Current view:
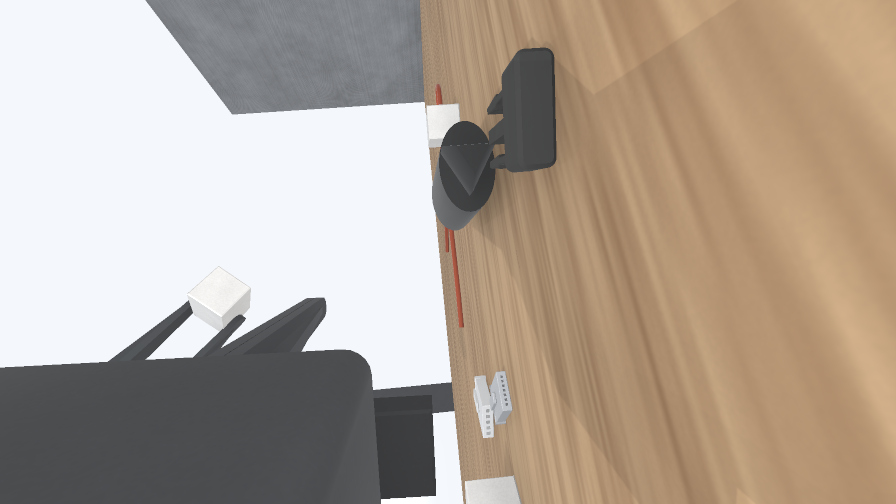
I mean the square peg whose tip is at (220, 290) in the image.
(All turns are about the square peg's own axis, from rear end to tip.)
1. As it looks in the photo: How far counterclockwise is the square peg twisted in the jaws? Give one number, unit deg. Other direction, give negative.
+8.0

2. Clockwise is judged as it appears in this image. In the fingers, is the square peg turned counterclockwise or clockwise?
Counterclockwise

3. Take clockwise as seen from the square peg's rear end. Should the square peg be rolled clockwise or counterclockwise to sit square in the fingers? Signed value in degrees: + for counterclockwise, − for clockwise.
+8.0

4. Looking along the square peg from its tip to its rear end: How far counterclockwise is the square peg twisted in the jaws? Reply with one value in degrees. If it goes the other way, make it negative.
+8.0
